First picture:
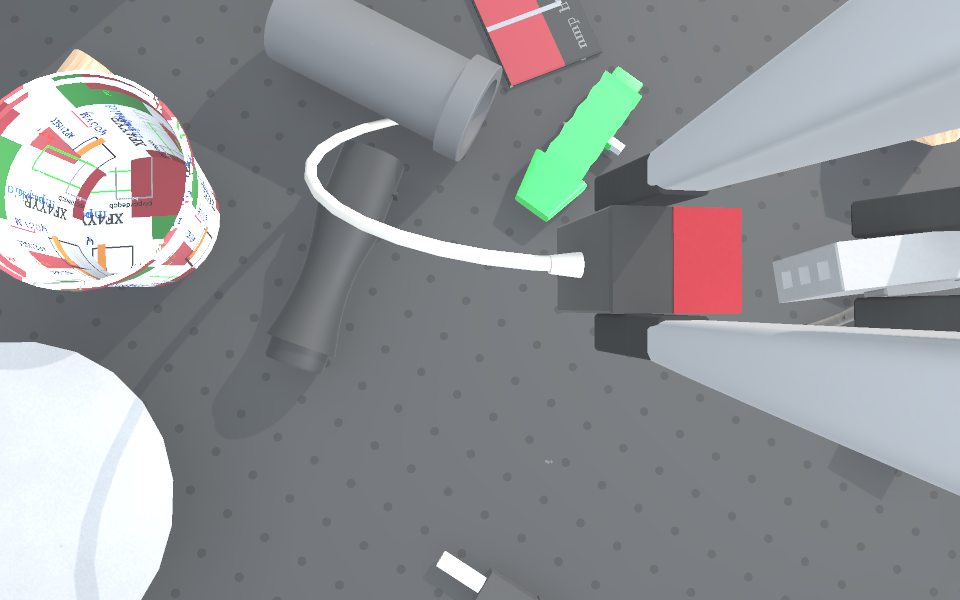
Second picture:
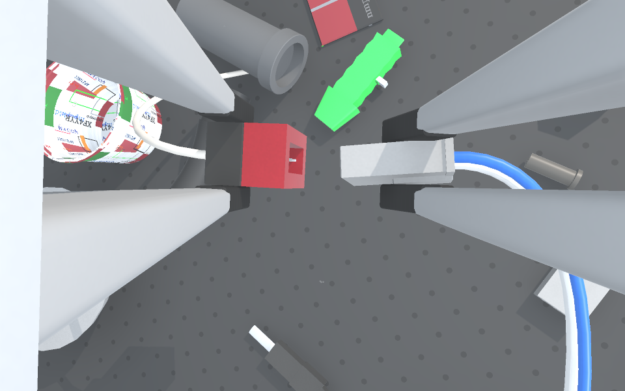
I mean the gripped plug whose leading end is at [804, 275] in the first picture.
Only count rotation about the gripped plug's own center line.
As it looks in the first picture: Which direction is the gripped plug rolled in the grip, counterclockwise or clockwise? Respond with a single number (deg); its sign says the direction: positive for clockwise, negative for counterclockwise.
-5
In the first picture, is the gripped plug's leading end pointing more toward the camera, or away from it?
Toward
